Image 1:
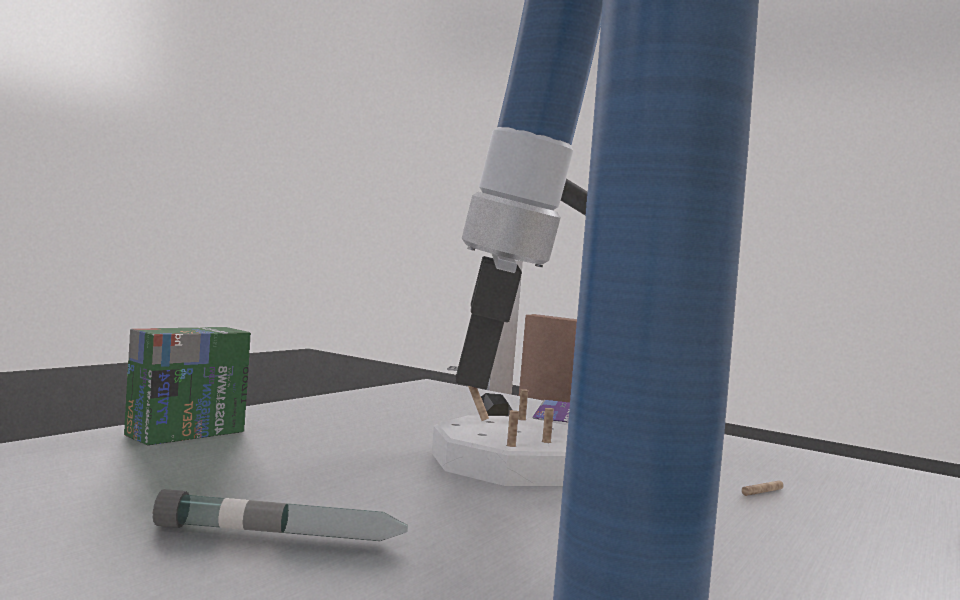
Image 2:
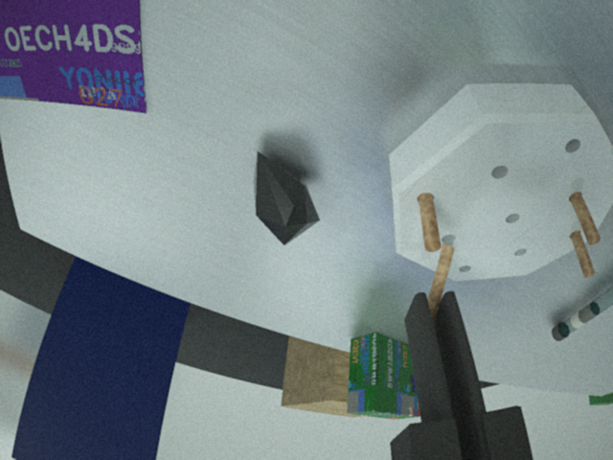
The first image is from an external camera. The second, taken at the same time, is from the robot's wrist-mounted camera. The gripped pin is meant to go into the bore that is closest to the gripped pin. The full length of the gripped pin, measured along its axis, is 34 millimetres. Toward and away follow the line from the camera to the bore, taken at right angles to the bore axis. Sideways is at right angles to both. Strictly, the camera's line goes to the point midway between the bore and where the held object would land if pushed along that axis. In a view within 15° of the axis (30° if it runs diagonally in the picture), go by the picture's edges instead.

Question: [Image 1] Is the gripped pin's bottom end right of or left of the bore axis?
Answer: Left

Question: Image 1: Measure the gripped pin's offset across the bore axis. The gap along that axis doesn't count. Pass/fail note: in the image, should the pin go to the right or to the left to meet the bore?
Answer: To the right

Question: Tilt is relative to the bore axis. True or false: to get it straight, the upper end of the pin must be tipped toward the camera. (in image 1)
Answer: True

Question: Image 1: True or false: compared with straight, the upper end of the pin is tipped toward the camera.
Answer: False

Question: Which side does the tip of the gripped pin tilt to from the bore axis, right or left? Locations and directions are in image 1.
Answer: Right

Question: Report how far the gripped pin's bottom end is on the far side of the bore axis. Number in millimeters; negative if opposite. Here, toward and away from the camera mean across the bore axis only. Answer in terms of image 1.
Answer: -1

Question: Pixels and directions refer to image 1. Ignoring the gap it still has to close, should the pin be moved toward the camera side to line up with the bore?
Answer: No

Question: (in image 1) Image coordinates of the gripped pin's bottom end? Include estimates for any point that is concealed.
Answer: (485, 419)

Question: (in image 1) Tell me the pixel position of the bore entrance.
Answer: (490, 422)

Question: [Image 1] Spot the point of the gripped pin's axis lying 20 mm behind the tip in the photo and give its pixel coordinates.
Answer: (474, 390)

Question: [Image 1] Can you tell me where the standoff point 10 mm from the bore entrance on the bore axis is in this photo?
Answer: (491, 406)

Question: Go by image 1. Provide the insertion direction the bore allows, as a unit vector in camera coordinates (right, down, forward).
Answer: [-0.08, 1.00, 0.05]

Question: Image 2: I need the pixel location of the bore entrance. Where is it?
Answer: (448, 238)

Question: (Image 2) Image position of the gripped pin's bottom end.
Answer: (448, 246)

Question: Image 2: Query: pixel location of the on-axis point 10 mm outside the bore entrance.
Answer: (452, 260)

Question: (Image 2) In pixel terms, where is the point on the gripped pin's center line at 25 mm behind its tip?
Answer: (431, 306)

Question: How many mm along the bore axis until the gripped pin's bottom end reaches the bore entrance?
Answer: 1 mm

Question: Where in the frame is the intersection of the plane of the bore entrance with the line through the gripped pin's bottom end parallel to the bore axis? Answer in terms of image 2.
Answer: (448, 243)

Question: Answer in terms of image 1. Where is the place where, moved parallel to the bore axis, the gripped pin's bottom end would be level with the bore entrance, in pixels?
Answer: (485, 422)

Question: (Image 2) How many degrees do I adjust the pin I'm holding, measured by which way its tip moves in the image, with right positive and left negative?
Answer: -24°

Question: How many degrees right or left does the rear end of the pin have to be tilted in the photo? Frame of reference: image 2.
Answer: 24° right.
